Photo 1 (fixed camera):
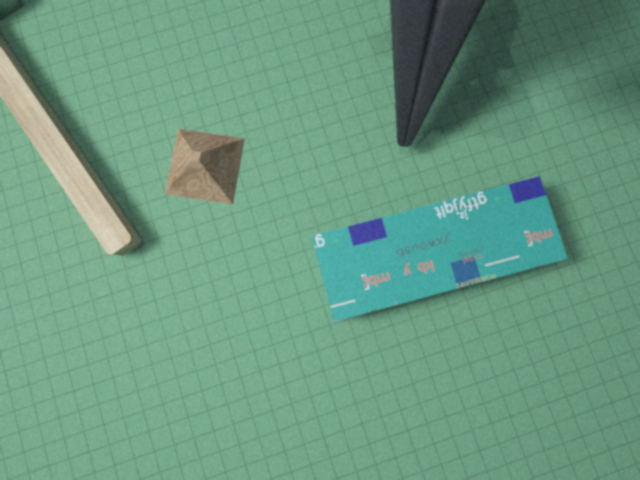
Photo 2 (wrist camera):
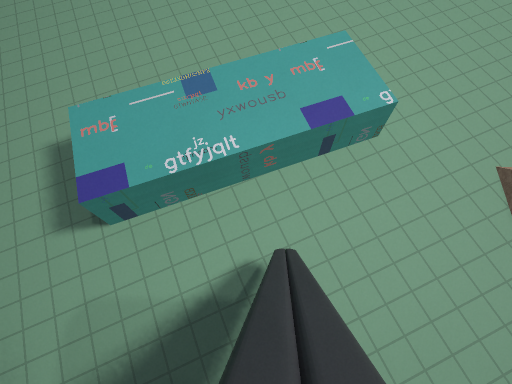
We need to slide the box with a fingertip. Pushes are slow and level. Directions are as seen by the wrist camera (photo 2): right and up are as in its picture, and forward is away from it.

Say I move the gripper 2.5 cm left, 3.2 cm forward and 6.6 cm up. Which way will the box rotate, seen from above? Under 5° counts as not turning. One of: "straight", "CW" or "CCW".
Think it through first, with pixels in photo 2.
The push goes from (284, 252) to (235, 122).
In photo 2, it goes mostly up.
The center of mass is at (233, 122).
The push's line passes through the center of mass.
Pushing up, through the center of mass, slides it with almost no turn.
Answer: straight
